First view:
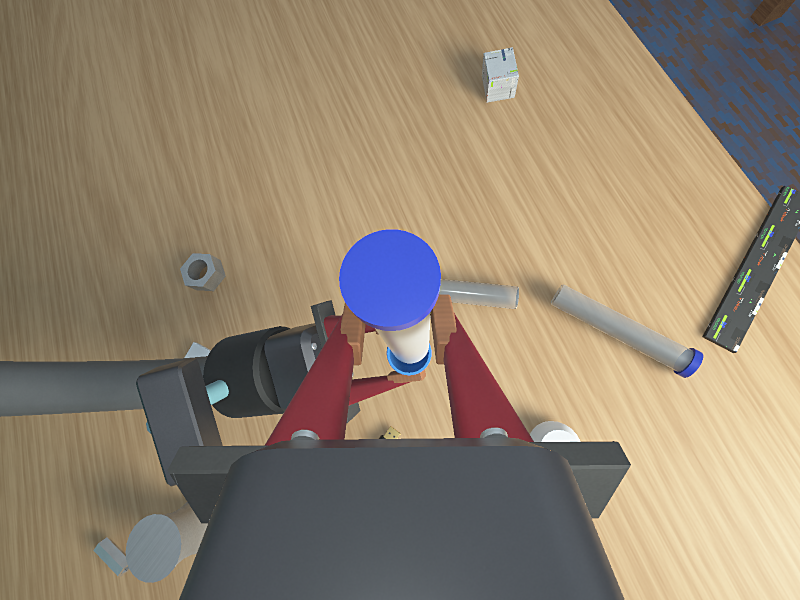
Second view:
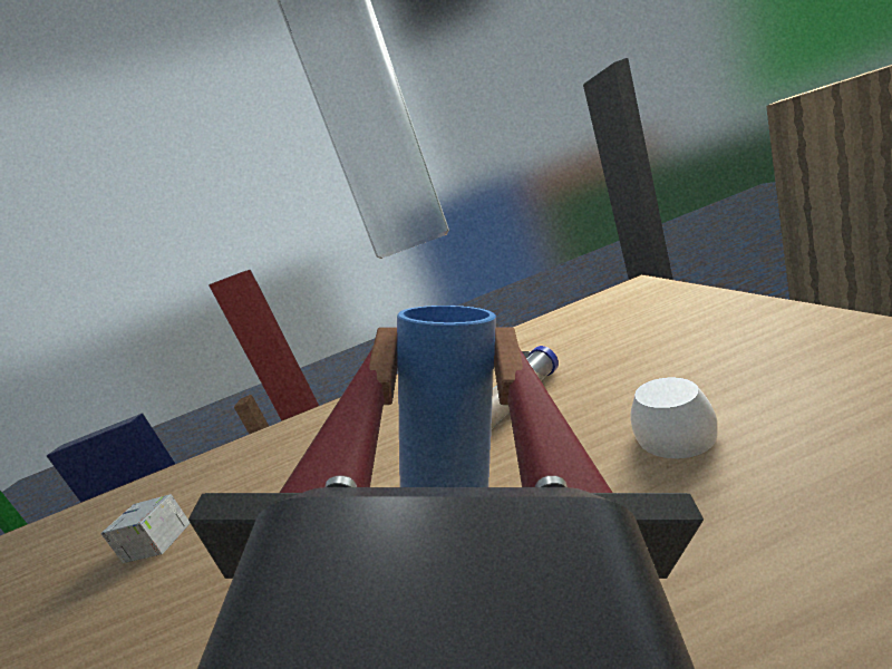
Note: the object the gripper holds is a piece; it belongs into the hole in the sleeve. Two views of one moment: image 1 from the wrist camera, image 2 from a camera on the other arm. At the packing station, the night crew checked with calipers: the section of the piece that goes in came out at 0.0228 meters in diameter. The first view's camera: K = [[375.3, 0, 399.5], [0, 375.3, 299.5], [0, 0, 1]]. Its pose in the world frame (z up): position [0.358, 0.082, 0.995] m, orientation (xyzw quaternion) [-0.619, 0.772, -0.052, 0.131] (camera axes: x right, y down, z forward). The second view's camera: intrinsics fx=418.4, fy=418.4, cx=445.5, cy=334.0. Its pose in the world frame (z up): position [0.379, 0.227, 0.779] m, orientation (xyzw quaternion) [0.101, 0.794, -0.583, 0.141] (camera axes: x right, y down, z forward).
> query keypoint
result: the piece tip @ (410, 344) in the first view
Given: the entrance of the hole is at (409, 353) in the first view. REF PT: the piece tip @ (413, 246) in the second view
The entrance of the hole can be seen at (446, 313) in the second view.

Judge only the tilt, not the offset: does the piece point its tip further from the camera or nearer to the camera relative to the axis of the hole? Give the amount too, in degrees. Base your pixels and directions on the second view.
Nearer, 1 deg
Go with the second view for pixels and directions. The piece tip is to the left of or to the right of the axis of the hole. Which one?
Left
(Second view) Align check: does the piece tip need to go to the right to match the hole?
Yes
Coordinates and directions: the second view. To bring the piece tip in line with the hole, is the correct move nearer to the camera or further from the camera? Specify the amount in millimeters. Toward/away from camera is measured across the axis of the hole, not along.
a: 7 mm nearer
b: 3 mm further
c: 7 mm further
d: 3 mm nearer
d
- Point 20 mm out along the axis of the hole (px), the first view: (410, 361)
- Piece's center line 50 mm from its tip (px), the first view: (405, 329)
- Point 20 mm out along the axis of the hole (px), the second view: (447, 245)
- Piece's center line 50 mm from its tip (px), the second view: (348, 68)
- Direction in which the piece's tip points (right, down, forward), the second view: [0.34, 0.92, 0.21]
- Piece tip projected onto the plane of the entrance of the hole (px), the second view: (414, 311)
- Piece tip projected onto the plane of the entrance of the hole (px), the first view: (409, 338)
